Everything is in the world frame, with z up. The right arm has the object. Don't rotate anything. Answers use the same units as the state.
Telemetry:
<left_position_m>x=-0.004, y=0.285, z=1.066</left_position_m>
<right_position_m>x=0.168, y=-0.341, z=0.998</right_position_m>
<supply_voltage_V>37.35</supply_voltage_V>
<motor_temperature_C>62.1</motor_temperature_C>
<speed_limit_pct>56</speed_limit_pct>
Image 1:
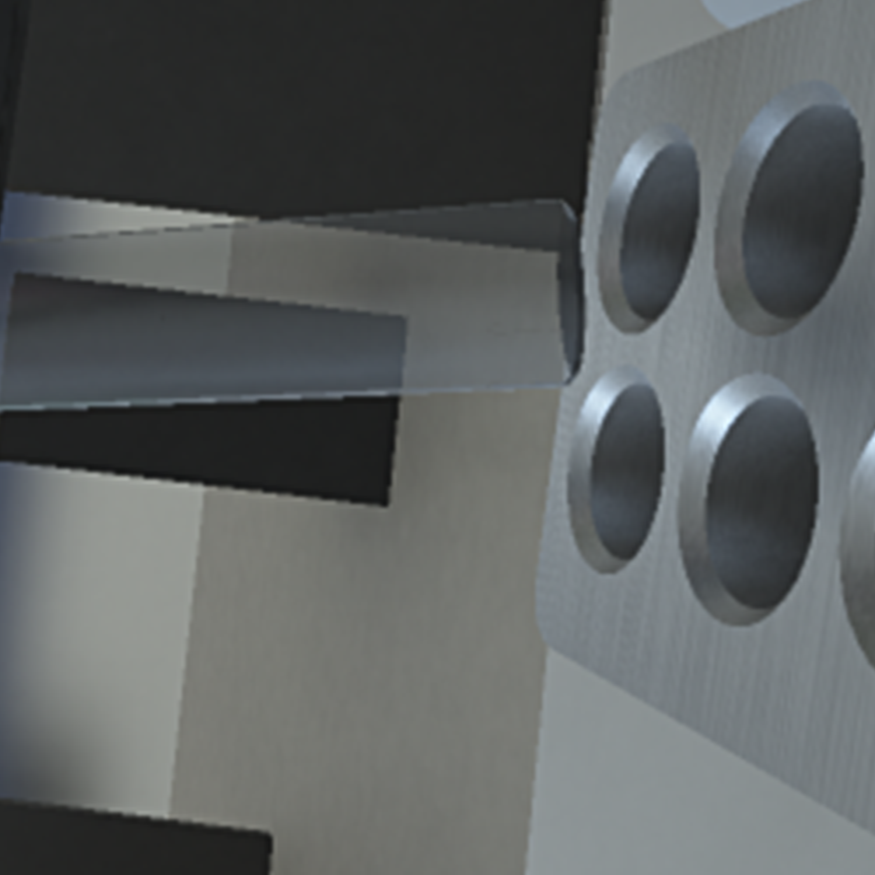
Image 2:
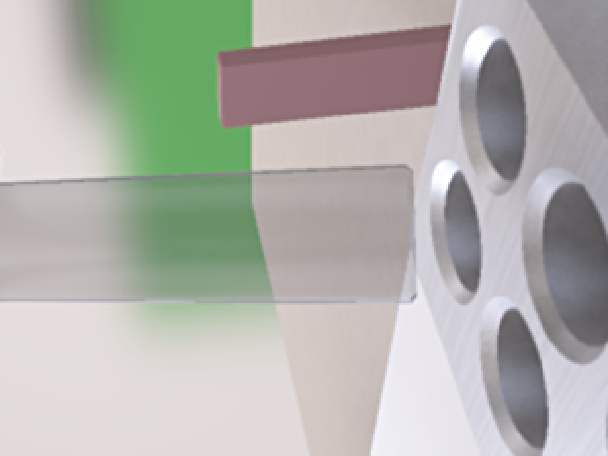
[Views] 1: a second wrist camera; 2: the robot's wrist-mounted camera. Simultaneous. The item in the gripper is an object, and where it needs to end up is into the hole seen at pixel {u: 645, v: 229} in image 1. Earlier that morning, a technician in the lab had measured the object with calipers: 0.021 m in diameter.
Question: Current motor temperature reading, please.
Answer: 62.1 C
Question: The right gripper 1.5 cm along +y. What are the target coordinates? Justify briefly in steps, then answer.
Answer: Now at x=0.168, y=-0.341, z=0.998
Move by x=0.000, y=0.015, z=0.000
x: 0.168 + 0.000 = 0.168
y: -0.341 + 0.015 = -0.326
z: 0.998 + 0.000 = 0.998
Answer: x=0.168, y=-0.326, z=0.998
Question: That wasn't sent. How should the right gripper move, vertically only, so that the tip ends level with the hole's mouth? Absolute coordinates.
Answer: x=0.168, y=-0.341, z=0.984
